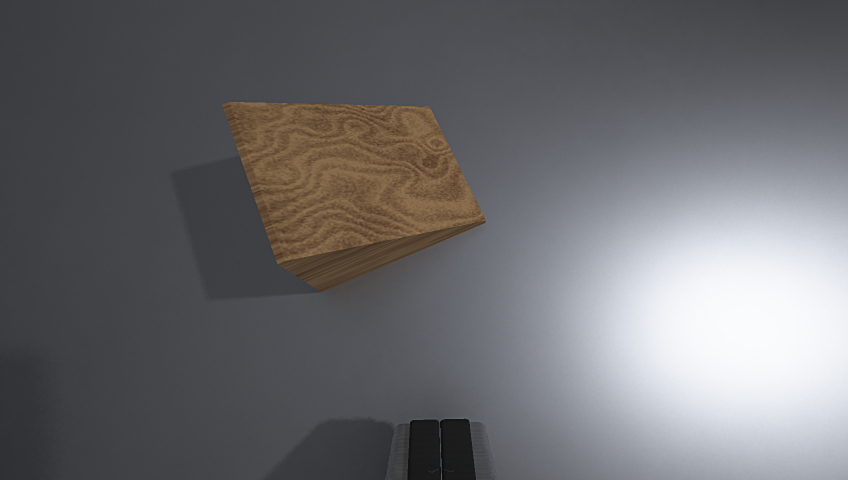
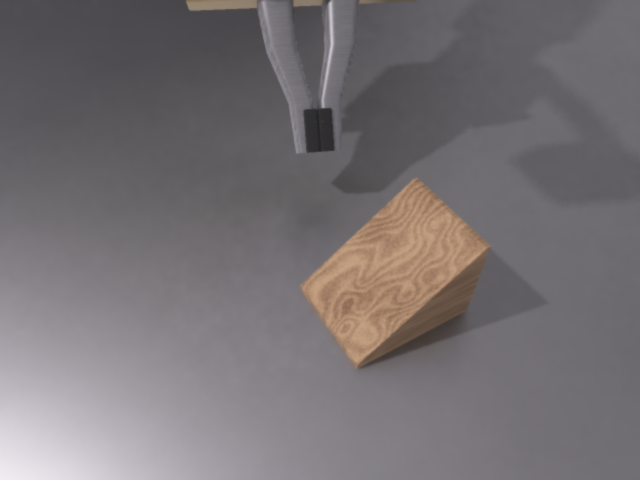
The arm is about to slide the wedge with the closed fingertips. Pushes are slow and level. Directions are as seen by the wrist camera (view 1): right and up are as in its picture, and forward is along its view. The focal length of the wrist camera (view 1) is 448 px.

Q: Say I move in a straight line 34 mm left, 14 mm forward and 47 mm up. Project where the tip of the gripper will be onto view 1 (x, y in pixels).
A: (317, 257)

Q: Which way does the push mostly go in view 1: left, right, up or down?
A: up

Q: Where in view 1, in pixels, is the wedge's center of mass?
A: (347, 190)

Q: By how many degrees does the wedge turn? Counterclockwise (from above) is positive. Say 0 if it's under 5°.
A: -13
